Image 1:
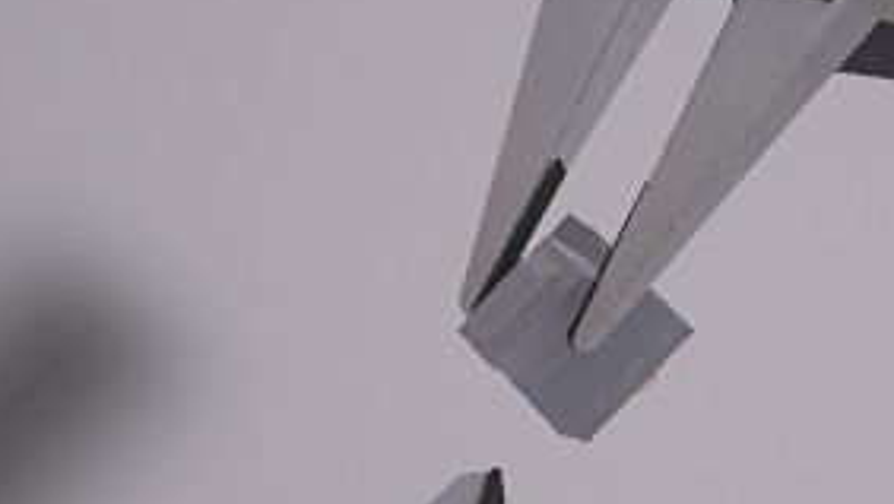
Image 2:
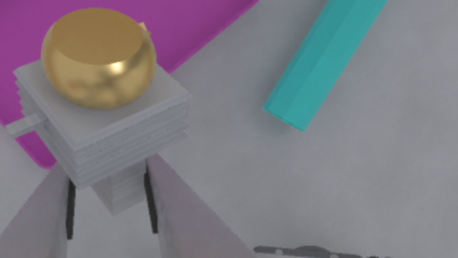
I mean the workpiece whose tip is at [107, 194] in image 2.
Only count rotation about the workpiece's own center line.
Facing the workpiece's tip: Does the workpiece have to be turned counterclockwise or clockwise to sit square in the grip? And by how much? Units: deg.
counterclockwise, 28°
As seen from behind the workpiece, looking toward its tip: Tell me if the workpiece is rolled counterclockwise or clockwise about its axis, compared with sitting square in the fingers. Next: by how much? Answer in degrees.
counterclockwise, 28°
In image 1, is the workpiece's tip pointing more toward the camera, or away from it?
toward
